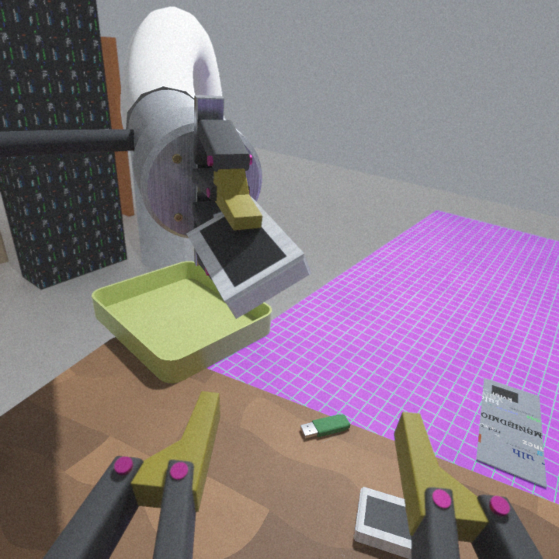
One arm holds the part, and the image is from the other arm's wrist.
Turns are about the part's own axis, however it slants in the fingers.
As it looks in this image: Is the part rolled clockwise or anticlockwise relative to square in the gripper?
Anticlockwise
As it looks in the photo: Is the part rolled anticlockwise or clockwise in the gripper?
Anticlockwise
